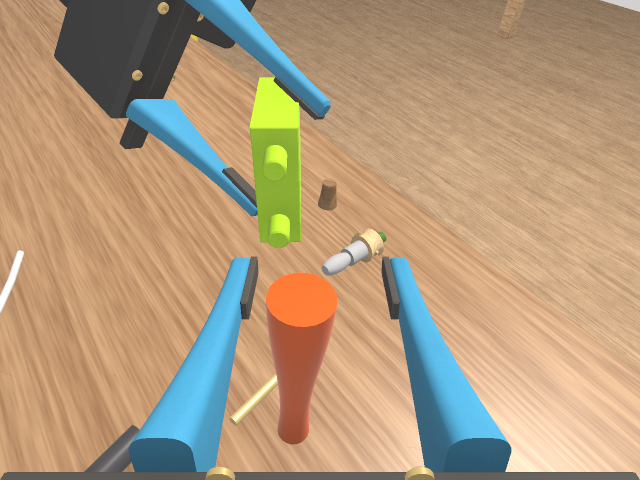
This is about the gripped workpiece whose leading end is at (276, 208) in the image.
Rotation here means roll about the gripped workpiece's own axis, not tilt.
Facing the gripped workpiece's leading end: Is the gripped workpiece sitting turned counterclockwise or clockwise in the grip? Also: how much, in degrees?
32° counterclockwise

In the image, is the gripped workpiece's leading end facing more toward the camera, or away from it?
Toward
